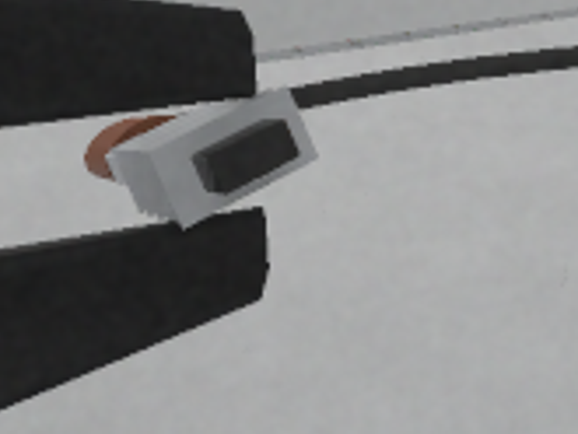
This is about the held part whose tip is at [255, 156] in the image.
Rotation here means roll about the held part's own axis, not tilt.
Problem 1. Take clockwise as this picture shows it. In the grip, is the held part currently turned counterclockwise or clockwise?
counterclockwise
